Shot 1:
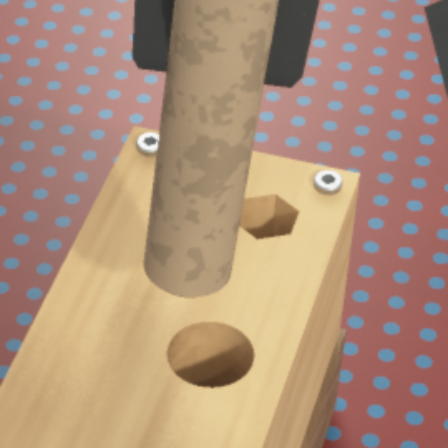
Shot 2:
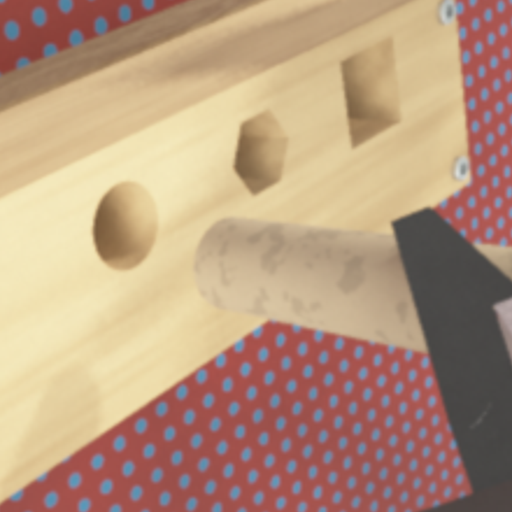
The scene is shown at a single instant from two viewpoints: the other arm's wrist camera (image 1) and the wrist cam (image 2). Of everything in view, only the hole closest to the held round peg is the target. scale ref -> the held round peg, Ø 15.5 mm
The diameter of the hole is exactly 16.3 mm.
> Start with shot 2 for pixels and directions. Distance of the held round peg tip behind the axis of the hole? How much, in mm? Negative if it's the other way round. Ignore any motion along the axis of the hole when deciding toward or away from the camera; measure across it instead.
3.3

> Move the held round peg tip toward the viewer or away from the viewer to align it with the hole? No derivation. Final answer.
Toward

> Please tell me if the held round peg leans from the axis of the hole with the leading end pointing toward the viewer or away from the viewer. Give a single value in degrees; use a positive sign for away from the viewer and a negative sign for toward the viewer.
7

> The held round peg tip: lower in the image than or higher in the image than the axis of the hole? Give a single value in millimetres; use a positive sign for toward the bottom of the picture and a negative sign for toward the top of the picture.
3.5

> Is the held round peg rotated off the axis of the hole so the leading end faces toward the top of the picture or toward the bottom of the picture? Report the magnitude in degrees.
0°
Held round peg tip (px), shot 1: [186, 275]
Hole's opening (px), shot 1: [210, 354]
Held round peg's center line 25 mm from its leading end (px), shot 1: [202, 163]
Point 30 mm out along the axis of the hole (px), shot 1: [214, 240]
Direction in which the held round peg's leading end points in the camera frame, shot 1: [-0.06, 0.72, 0.69]
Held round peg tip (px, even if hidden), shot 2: [221, 261]
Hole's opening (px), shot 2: [126, 226]
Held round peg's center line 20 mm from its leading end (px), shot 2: [307, 275]
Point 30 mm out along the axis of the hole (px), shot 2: [254, 245]
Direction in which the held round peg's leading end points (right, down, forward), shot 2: [-0.57, -0.15, 0.81]
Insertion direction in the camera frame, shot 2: [-0.67, -0.17, 0.73]
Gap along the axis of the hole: 20.8 mm
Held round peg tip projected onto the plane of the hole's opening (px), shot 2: [136, 247]
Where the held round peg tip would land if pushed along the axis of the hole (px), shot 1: [184, 352]
